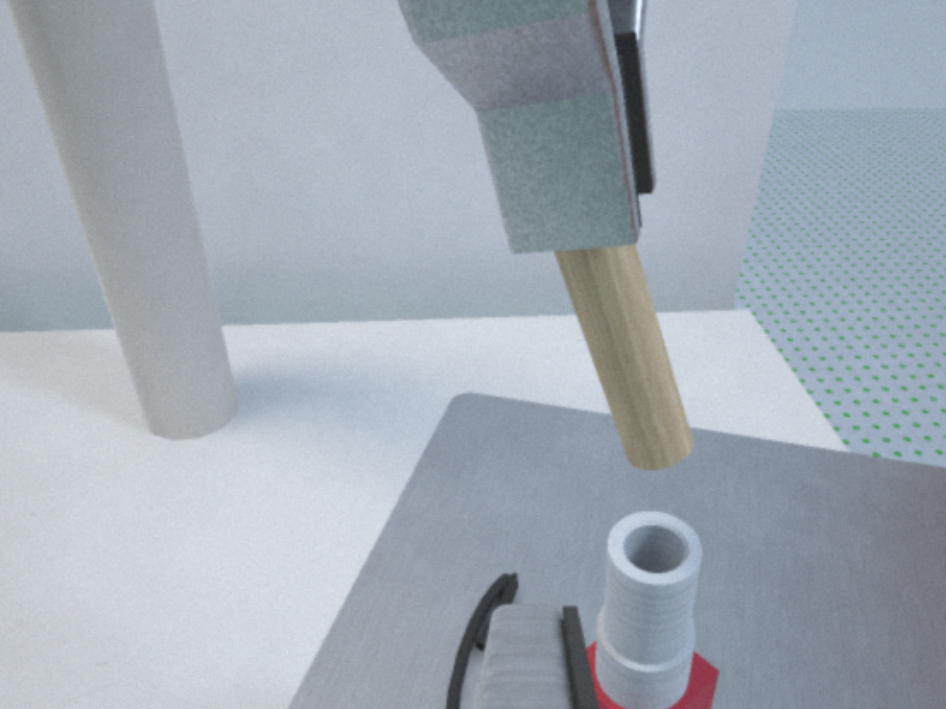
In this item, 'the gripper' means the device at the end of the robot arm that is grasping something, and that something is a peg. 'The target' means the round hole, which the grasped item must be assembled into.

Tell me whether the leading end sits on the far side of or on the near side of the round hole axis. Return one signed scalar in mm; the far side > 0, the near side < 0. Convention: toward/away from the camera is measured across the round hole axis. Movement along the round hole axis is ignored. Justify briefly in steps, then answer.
Leading end at [659, 448], round hole at [654, 546]
Gap along the axis ≈ 34.8 mm
Pushed straight in, it lands at [650, 545]
Its miss has a component of 0.1 px to the far side
Scale that way ≈ 3.0 px/mm
Offset = 0.1 / 3.0 = 0.0 mm
So: 0.0

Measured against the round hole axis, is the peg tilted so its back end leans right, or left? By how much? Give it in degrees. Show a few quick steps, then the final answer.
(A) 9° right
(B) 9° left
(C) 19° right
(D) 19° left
Leading end at [659, 448]
50 mm back along its center line: [596, 255]
If it were straight, that would be at [678, 256]
The difference has a component of 82.3 px left
At about 5.17 px/mm, that's 82.3 / 5.17 = 15.9 mm
Its back end leans asin(15.9 / 50) = 19° that way, so its leading end points right
So: D

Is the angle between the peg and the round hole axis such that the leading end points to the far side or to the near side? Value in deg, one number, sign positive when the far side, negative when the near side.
-4
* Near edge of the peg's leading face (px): [656, 470]
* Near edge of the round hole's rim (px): [651, 570]
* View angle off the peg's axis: 54°
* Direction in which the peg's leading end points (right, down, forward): [0.35, 0.81, 0.47]
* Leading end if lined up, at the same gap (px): [664, 448]
